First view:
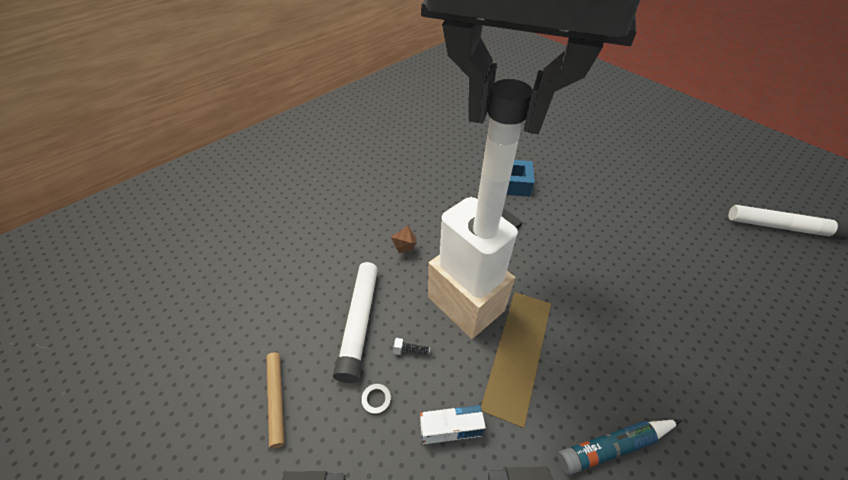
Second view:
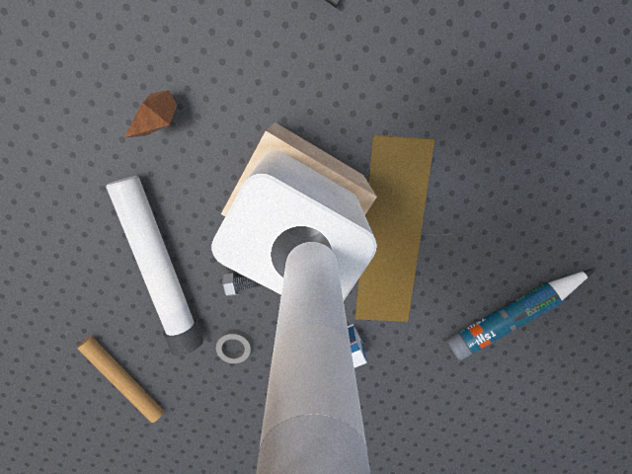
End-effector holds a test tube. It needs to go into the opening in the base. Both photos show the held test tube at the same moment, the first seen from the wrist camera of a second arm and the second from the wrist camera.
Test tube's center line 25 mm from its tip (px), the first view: (490, 205)
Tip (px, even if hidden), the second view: (311, 265)

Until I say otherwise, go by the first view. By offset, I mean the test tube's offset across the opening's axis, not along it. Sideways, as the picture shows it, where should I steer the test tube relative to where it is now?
Further left

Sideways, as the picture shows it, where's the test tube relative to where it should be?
Too far right
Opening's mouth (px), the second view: (301, 255)
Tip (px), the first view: (485, 230)
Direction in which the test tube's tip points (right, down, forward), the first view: [-0.01, 0.64, 0.77]
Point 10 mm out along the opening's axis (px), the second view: (300, 267)
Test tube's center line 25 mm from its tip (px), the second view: (311, 299)
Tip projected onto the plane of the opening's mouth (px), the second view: (311, 264)

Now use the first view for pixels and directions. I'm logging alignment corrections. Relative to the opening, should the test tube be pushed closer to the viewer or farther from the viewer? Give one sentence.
It should be pushed farther from the viewer.
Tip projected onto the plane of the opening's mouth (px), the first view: (485, 230)
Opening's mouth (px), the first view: (481, 226)
